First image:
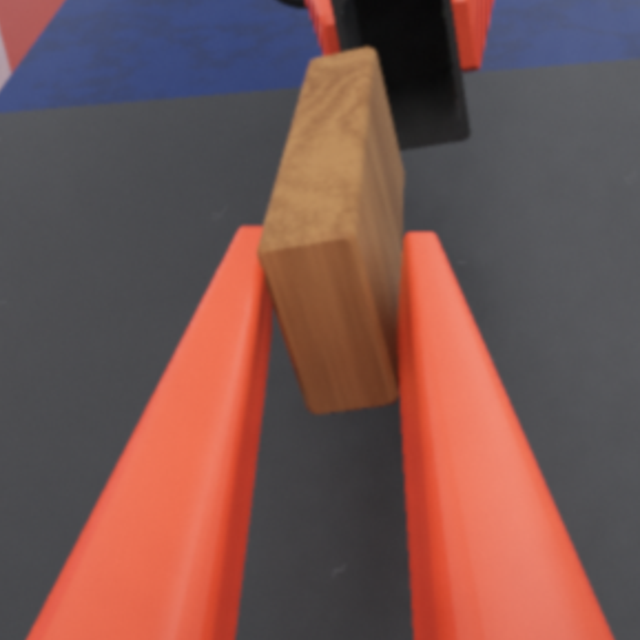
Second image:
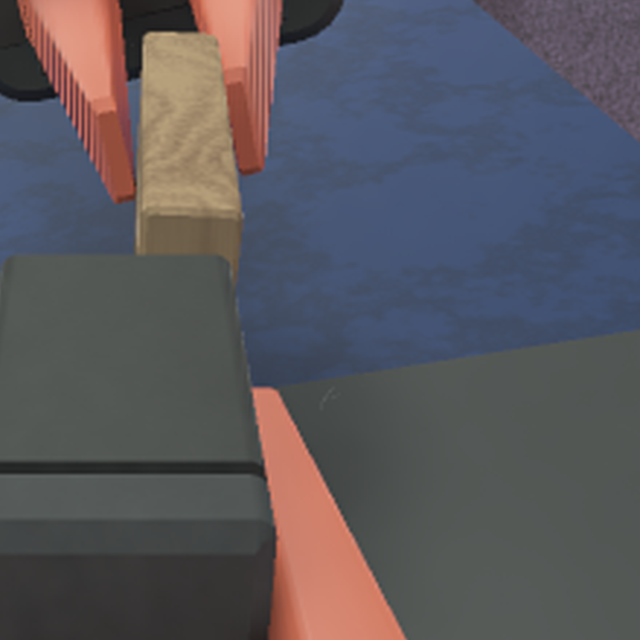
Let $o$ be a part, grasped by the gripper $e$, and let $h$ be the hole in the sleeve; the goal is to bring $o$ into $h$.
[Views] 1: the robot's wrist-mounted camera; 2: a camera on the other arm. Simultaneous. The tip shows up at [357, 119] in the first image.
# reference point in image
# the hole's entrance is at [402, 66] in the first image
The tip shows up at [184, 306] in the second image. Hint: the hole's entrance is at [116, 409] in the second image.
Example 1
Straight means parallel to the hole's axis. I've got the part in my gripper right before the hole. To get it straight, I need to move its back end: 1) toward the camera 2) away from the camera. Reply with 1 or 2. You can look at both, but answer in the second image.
2

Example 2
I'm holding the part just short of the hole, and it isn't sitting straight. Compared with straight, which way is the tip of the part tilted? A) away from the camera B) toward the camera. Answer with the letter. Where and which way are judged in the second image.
A

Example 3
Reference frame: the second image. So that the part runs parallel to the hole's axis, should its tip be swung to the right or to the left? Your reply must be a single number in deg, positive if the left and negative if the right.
-1.5

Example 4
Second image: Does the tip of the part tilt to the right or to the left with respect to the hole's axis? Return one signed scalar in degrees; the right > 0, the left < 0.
-1.5

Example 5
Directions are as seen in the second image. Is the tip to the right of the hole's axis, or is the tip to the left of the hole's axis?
right

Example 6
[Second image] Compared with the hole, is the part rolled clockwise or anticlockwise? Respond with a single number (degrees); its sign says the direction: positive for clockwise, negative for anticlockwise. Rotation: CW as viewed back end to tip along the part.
-2.5

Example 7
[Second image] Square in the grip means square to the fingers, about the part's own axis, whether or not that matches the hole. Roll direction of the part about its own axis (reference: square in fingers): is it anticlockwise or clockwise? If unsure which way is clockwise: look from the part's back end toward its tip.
anticlockwise
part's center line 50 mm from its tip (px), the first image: [336, 281]
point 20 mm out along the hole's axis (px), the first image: [404, 110]
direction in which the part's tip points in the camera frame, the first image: [0.07, -0.48, 0.87]
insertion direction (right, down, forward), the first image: [0.04, -0.51, 0.86]
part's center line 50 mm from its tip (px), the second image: [177, 134]
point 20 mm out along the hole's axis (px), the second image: [116, 312]
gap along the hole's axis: 21 mm
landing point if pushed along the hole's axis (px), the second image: [194, 408]
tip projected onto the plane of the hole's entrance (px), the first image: [360, 72]
